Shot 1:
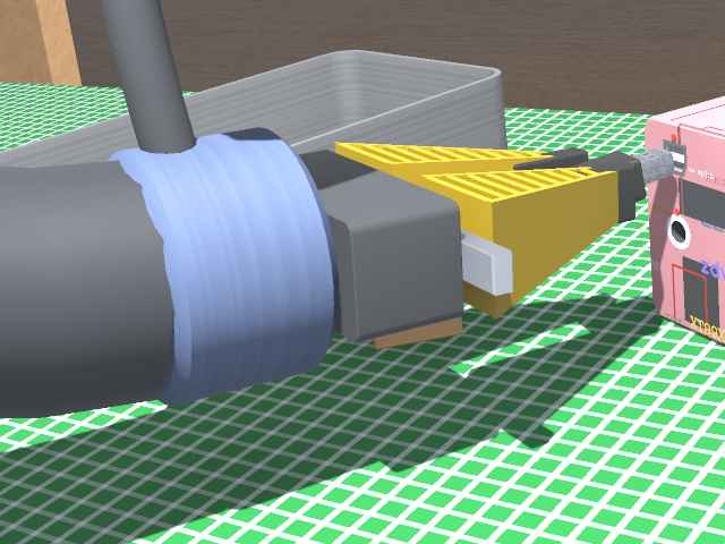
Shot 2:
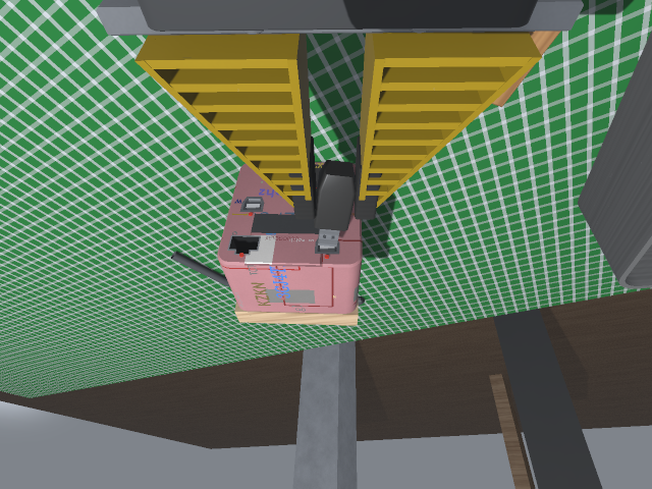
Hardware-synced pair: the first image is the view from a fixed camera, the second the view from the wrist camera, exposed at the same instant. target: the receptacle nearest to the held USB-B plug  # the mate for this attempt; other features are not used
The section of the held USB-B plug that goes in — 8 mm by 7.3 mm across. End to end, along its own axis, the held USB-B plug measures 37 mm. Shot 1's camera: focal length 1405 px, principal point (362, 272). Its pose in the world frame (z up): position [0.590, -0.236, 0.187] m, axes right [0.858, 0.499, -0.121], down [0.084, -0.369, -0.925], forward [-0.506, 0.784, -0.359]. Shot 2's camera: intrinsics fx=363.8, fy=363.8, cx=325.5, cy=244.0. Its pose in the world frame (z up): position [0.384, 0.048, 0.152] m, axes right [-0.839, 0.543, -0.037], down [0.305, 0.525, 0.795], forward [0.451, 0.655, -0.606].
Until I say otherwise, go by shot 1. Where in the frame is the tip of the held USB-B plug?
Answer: (667, 160)

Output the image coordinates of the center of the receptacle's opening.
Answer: (675, 158)

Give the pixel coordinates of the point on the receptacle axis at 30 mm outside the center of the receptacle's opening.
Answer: (593, 182)

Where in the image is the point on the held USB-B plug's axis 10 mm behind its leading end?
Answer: (638, 171)

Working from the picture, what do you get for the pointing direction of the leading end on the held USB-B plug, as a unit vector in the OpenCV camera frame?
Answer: [0.91, -0.34, 0.24]

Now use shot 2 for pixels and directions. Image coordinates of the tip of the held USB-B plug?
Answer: (327, 240)

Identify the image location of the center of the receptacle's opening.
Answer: (327, 244)

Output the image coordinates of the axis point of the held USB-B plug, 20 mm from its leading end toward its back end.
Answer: (333, 204)

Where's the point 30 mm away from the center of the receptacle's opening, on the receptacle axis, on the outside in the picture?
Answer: (326, 195)

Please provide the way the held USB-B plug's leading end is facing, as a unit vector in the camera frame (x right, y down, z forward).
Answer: [-0.12, 0.69, 0.72]

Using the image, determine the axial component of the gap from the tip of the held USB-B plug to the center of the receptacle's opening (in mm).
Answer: 3.1

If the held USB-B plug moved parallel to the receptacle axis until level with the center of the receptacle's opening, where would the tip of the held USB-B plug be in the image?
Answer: (327, 244)

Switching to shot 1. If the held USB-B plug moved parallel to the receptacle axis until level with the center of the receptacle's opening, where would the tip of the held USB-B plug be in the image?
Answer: (675, 158)

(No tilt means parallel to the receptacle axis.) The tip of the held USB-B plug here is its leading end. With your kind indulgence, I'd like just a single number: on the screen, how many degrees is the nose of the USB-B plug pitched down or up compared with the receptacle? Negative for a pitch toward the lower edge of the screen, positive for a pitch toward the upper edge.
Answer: +3.5°

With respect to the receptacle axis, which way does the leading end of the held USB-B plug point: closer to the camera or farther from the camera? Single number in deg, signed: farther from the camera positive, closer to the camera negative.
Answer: -9.3

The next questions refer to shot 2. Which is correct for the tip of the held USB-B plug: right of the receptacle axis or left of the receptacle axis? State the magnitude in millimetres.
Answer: 0.0 mm

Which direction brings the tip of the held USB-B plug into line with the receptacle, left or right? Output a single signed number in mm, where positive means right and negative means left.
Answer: 0.0

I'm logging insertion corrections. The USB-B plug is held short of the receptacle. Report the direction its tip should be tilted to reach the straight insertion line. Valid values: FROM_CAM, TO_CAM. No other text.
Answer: FROM_CAM
